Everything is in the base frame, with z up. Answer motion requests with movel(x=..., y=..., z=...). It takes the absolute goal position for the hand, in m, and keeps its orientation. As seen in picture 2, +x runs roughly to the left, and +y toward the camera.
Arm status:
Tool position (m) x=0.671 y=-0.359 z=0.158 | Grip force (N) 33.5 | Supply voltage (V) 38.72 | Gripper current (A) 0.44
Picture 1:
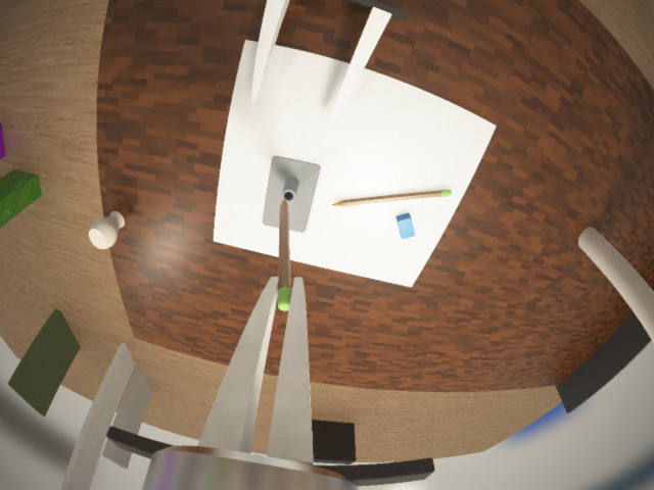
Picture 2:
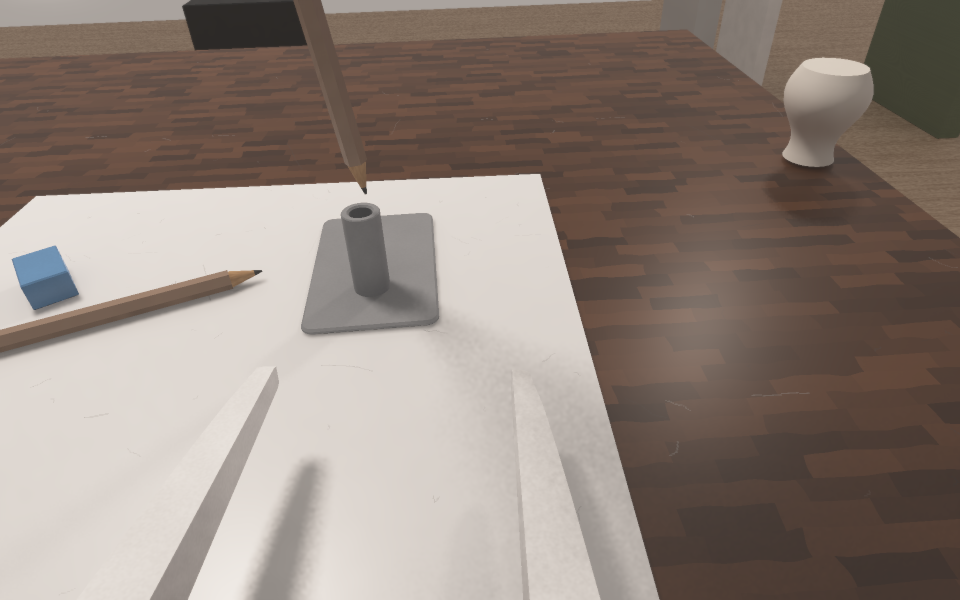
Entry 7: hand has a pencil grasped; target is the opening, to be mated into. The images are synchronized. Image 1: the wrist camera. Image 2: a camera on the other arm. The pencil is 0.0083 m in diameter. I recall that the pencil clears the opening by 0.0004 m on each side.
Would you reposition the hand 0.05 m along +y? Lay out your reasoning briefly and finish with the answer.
Now at x=0.671 y=-0.359 z=0.158
Move by x=0.000 y=0.050 z=0.000
x: 0.671 + 0.000 = 0.671
y: -0.359 + 0.050 = -0.309
z: 0.158 + 0.000 = 0.158
Answer: movel(x=0.671, y=-0.309, z=0.158)
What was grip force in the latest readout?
33.5 N
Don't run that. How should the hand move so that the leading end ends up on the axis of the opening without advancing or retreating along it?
movel(x=0.674, y=-0.359, z=0.158)
